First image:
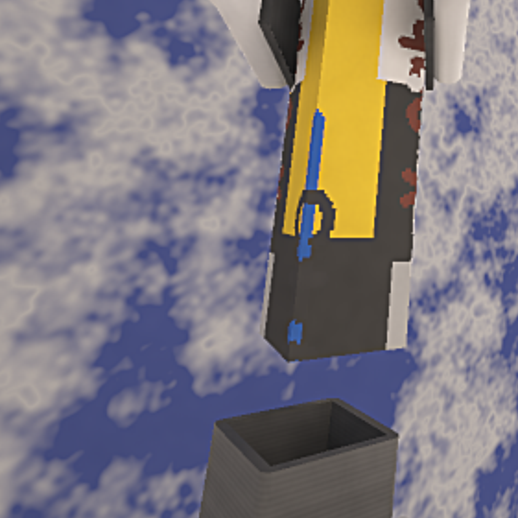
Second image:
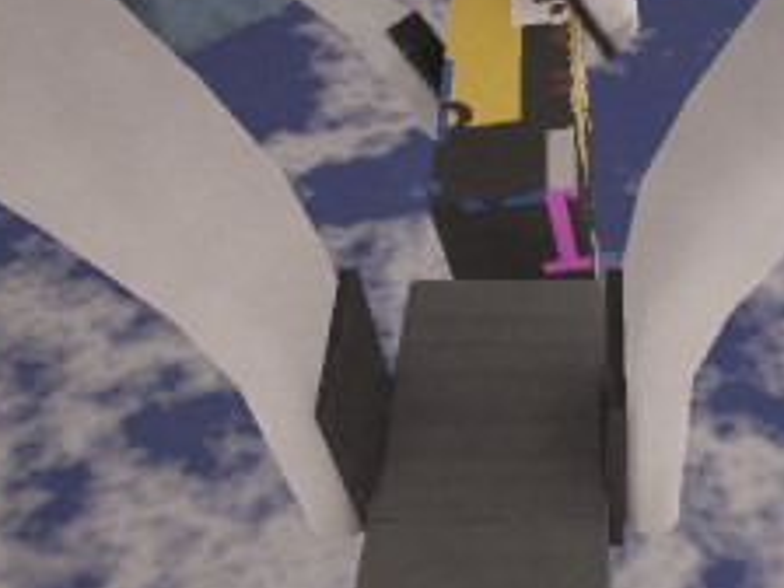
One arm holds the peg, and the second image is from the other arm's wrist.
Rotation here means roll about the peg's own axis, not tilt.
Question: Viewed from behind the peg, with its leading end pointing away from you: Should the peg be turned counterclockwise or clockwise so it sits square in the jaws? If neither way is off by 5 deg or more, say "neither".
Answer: Clockwise
